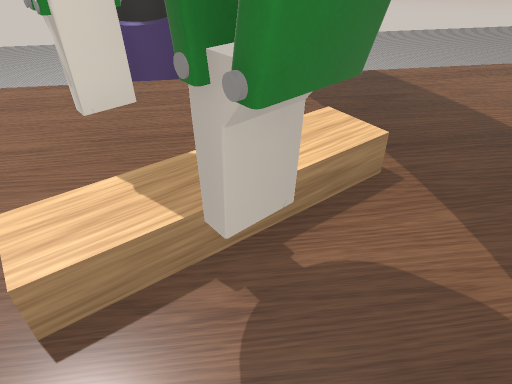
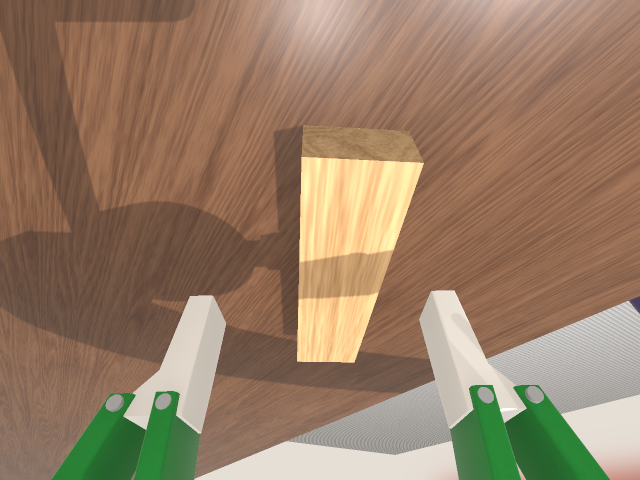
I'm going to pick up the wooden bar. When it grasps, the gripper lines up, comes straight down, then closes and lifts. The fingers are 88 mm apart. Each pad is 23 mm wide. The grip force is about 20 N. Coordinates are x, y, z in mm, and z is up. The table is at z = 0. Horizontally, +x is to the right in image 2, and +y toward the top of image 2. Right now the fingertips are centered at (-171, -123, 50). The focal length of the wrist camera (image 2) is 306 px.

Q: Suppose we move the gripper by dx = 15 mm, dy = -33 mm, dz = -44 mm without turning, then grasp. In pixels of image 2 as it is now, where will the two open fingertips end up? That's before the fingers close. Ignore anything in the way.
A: (273, 275) and (418, 272)

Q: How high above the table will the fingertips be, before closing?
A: 6 mm

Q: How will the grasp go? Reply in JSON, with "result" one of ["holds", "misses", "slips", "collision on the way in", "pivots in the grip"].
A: {"result": "holds"}

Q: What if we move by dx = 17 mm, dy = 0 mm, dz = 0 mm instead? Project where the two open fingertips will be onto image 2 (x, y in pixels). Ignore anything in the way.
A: (259, 310) and (463, 305)

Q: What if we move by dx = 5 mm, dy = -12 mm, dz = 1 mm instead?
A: (236, 325) and (429, 321)
